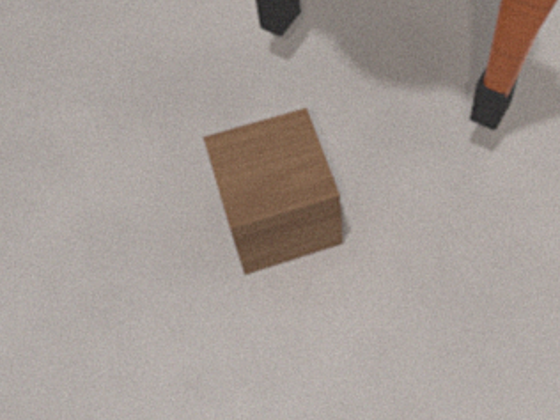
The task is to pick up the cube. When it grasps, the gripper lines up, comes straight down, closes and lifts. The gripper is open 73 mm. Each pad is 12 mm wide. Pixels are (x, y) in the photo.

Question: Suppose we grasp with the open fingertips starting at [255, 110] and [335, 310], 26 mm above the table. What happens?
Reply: It's held firmly, and lifts cleanly.
